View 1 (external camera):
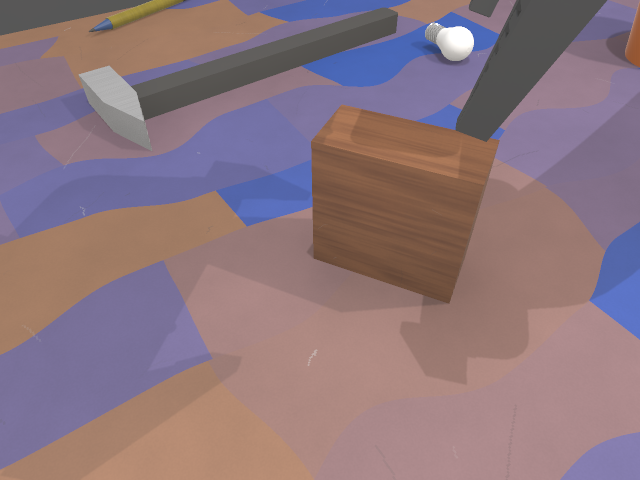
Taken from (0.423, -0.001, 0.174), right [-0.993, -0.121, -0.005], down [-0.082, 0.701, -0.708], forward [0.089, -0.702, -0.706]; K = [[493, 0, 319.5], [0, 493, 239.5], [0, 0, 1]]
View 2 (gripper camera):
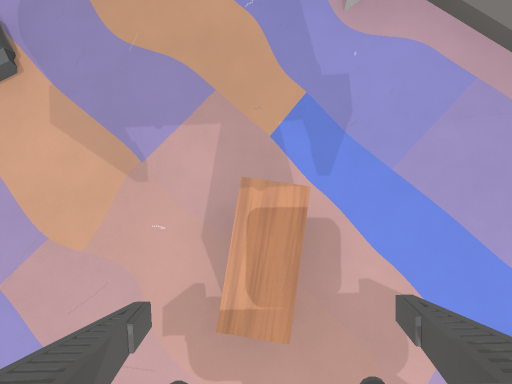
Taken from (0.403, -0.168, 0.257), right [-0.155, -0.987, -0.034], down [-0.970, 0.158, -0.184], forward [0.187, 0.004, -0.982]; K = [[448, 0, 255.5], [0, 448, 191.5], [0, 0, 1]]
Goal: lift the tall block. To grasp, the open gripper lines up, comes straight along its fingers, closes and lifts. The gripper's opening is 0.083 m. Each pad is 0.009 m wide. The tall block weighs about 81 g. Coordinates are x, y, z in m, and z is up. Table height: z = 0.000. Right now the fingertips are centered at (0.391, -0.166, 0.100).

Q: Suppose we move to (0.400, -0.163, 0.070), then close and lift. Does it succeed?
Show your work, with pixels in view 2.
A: Open fingertips: (161, 287) and (363, 282)
Their height above the table: 0.070 m
Way in: clear.
Between the pads: nothing. They close 0.002 m short of it.
Answer: No.

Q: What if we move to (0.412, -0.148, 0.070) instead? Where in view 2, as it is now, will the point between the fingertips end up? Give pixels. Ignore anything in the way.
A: (221, 261)

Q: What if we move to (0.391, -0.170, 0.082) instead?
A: (282, 305)

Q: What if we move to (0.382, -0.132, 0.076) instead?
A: (190, 344)

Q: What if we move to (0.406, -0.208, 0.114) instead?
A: (396, 243)
